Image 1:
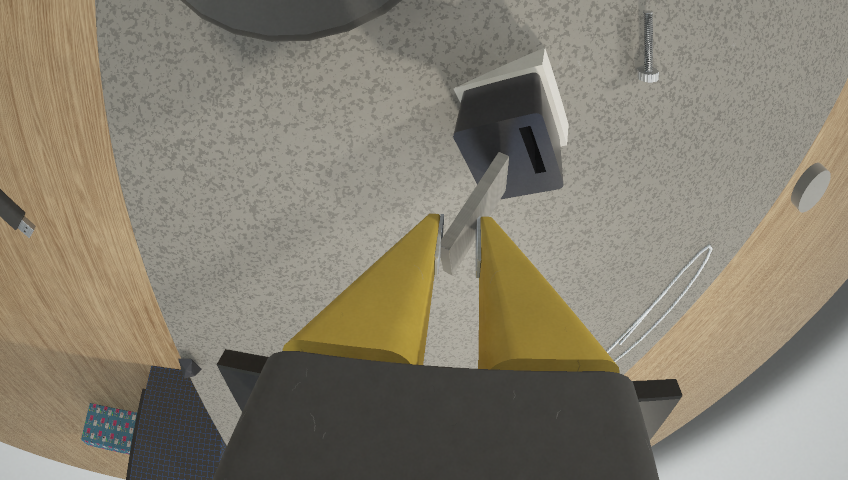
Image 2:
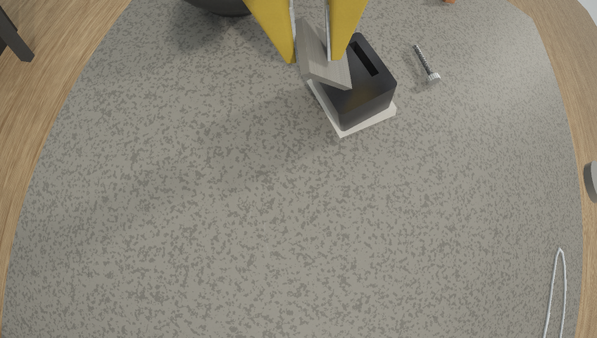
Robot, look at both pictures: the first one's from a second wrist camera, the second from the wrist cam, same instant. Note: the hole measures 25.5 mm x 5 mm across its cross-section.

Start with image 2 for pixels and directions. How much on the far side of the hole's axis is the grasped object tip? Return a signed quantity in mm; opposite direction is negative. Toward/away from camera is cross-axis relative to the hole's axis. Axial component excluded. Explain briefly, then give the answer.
Image 2: tip at (345, 67), hole at (363, 58)
Image 1: tip at (502, 172), hole at (533, 150)
Let g be the gap along the axis, d the offset away from image 2's camera, and s the offset to the right in image 2
s ≈ -10.5 mm
In image 2 it looks -6.2 mm out along the axis: 0.51 g + 0.86 d + 0.05 s = -6.2
In image 1 it looks 8.9 mm out along the axis: 0.63 g - 0.74 d + 0.22 s = 8.9
Solving: g = 5.9 mm, d = -10.1 mm
Answer: -10.1
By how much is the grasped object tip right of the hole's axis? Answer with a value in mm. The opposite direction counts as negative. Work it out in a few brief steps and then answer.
Tip at (345, 67), hole at (363, 58)
Gap along the axis ≈ 6.0 mm
Pushed straight in, it lands at (345, 72)
Its miss has a component of 18.3 px left
Scale that way ≈ 1.75 px/mm
Offset = 18.3 / 1.75 = 10.5 mm
Answer: -10.5
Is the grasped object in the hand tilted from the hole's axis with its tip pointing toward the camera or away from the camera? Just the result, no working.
away
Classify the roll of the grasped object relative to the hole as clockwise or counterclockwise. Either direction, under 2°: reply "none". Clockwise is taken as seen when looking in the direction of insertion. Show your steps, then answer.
Across its tip, its midline runs from (341, 46) to (348, 89)
Matched to the hole, that would run from (333, 50) to (357, 85)
So it's rolled about 24° clockwise
Answer: clockwise
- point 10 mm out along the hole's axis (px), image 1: (533, 166)
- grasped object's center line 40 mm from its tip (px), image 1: (454, 247)
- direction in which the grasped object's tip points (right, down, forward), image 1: [0.53, -0.78, 0.33]
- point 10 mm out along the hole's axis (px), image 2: (364, 49)
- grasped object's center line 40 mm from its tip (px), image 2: (309, 49)
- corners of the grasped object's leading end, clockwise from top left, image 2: (337, 47), (345, 45), (352, 88), (344, 90)
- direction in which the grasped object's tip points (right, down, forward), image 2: [0.51, -0.10, 0.85]
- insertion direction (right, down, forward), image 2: [0.17, 0.15, 0.97]
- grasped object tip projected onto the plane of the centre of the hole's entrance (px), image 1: (503, 162)
